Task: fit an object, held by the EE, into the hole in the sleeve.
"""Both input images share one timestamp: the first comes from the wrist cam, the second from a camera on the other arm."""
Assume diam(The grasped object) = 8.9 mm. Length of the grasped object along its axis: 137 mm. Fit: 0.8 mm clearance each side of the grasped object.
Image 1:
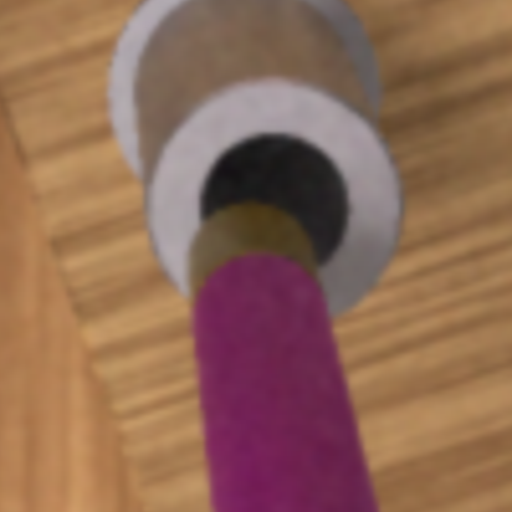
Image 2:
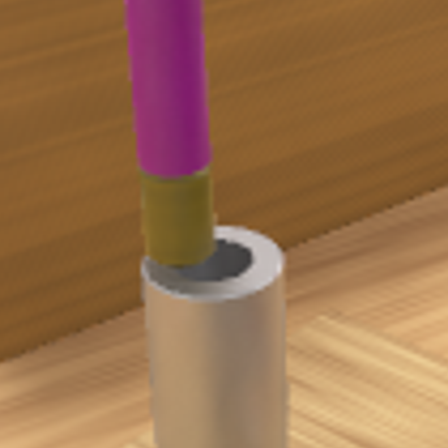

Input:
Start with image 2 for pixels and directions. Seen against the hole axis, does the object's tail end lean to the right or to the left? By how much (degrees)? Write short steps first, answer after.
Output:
Leading end at (181, 253)
30 mm back along its center line: (166, 39)
If it were straight, that would be at (168, 40)
The difference has a component of 2.3 px to the left
At about 8.58 px/mm, that's 2.3 / 8.58 = 0.3 mm
Its tail end leans asin(0.3 / 30) = 1° that way, so its leading end points to the right
So: left, 1 degree
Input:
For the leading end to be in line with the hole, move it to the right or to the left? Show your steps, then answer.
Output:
Leading end at (181, 253), hole at (213, 260)
Gap along the axis ≈ 1.2 mm
Pushed straight in, it lands at (181, 261)
Its miss has a component of 31.3 px to the left
Scale that way ≈ 7.94 px/mm
Offset = 31.3 / 7.94 = 3.9 mm
So: right
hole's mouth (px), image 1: (274, 208)
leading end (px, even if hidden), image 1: (250, 263)
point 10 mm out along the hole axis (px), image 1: (284, 246)
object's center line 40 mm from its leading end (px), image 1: (285, 458)
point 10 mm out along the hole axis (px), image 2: (209, 192)
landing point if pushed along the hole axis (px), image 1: (249, 258)
